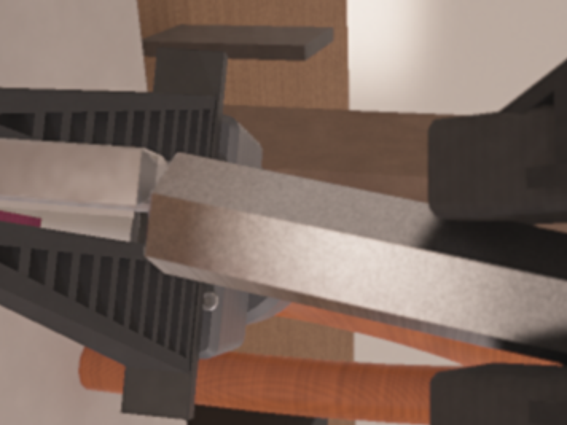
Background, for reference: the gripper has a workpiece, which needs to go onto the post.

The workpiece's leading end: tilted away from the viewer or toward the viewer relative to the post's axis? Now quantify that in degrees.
Away, 1 degree

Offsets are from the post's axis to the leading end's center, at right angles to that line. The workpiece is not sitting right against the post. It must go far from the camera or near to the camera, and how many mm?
Far from the camera, by 3.9 mm.

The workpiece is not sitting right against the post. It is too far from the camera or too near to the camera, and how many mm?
Too near to the camera, by 3.9 mm.

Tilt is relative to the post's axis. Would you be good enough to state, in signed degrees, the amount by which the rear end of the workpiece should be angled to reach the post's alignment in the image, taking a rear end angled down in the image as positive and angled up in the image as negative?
-7°

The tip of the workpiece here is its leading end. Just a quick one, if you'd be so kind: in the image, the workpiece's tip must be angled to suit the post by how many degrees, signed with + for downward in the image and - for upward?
+7°

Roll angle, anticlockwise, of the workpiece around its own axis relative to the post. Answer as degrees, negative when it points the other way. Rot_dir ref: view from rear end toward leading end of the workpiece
-13

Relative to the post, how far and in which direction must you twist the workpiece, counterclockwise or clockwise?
Twist it 13° counterclockwise.

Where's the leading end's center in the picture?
(168, 213)

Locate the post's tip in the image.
(162, 182)

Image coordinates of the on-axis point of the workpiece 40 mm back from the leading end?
(558, 298)

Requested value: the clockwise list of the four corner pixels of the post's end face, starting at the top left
(155, 154), (172, 162), (168, 208), (150, 203)

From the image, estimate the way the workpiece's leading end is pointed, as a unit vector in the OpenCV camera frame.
[-0.96, -0.21, 0.16]

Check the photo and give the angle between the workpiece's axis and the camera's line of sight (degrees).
69 degrees

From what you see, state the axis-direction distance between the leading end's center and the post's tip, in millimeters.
2.5 mm

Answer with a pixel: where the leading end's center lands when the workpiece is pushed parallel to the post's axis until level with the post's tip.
(146, 211)

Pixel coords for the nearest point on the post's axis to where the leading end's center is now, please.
(184, 183)
